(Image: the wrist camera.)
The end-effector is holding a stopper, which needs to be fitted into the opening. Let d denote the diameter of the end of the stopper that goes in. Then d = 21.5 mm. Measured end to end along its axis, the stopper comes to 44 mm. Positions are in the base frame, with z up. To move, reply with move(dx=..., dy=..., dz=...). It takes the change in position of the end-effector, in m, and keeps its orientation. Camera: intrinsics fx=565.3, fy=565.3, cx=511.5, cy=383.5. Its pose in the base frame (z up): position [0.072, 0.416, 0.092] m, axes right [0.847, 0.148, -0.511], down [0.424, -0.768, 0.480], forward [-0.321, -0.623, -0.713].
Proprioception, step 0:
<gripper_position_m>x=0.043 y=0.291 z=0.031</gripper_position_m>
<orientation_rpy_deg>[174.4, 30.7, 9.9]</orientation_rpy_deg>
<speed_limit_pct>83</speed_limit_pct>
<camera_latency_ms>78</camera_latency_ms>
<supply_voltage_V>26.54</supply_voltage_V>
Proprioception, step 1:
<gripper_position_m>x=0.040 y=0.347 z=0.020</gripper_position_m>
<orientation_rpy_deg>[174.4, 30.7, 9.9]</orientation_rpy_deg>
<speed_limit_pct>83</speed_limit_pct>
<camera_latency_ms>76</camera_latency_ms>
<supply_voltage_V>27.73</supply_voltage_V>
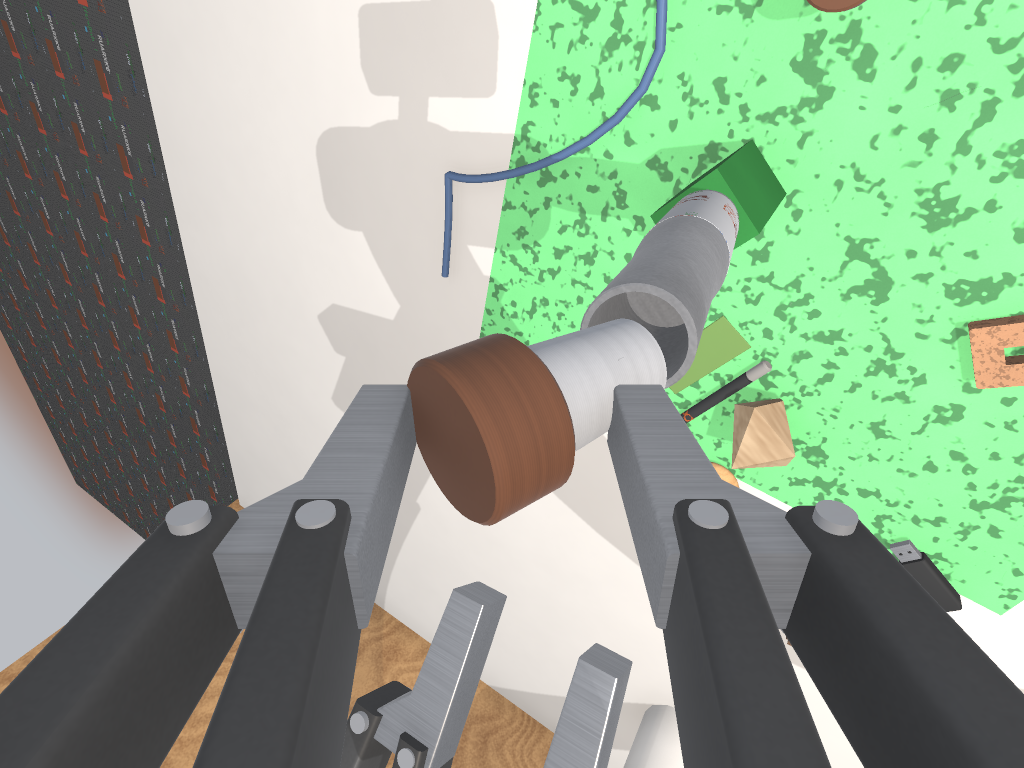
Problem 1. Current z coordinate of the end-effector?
0.020 m

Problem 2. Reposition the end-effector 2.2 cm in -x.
move(dx=-0.022, dy=0.000, dz=0.000)

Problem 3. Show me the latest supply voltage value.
27.73 V
